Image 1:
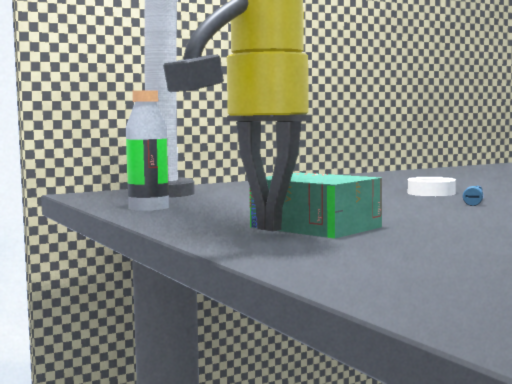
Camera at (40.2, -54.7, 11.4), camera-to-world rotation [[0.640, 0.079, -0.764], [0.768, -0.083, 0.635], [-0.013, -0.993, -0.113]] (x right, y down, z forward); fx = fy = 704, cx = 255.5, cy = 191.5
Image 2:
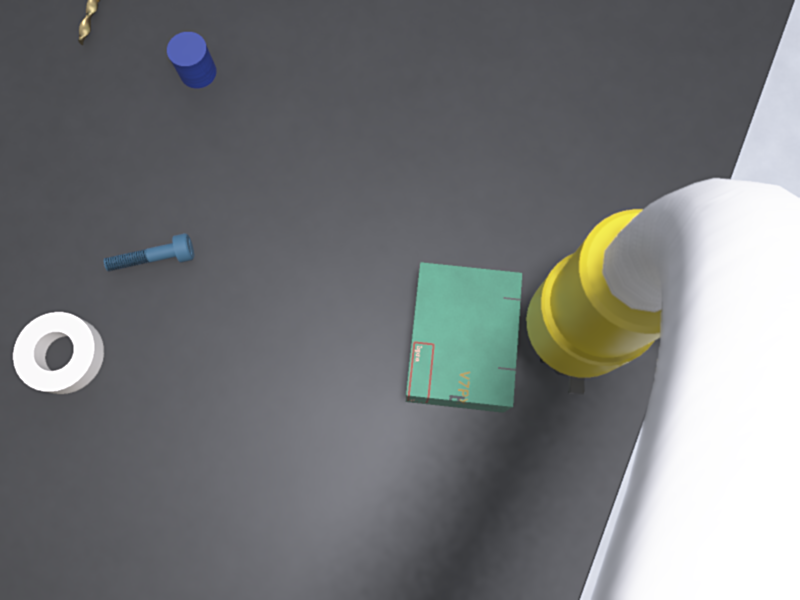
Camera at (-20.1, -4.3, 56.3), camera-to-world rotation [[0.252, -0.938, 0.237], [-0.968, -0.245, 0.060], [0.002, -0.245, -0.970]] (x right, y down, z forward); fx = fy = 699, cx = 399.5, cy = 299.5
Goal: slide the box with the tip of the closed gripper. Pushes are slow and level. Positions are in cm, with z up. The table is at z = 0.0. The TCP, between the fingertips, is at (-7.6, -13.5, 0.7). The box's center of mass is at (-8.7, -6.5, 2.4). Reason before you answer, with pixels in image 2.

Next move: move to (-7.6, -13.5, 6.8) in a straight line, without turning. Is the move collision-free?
Path of the gripper's tip: (548, 351) to (565, 336)
Height above the table: 0.7 cm to 6.8 cm
Nothing is in the way.
Answer: Yes
